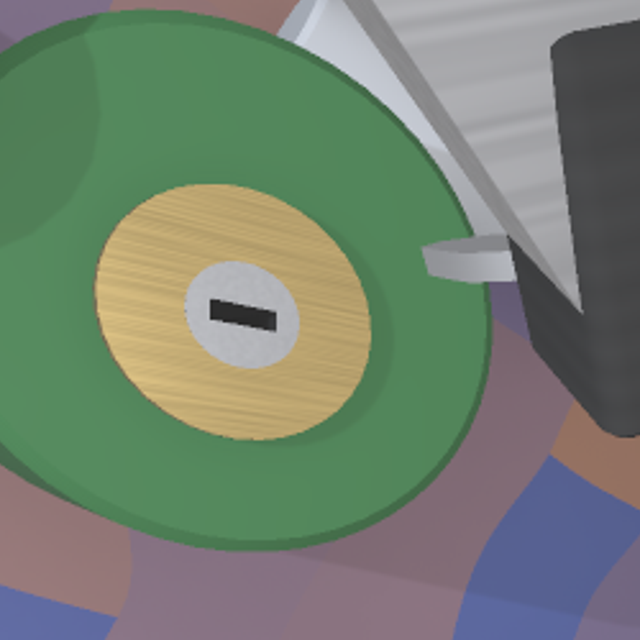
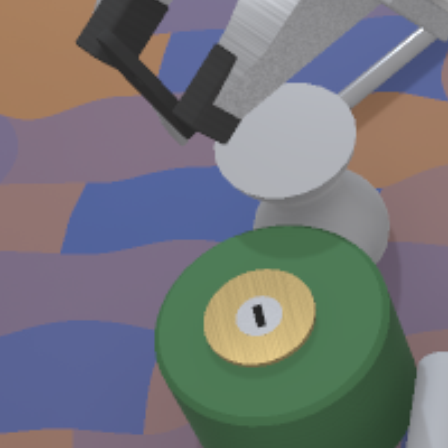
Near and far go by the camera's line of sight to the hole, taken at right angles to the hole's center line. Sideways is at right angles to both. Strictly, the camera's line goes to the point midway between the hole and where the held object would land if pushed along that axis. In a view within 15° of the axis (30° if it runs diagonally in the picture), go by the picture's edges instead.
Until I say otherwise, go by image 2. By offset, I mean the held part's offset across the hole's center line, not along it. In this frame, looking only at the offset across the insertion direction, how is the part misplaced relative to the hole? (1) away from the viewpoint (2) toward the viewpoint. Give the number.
1
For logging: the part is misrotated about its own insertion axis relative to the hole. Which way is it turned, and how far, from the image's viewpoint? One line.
counterclockwise 27 degrees
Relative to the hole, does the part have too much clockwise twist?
No.
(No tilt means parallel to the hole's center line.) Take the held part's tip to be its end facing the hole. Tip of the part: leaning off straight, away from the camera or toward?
Away
